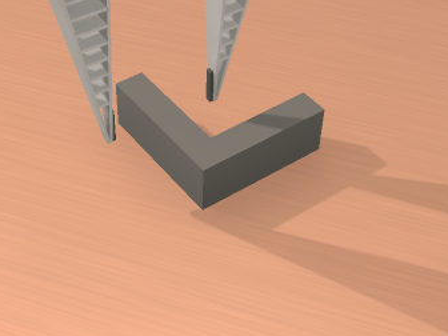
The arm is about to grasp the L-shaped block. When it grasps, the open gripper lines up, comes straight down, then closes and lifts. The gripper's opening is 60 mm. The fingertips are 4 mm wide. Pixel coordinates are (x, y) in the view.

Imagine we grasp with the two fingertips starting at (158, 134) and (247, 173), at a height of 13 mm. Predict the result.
A finger hits the L-shaped block on the way in.
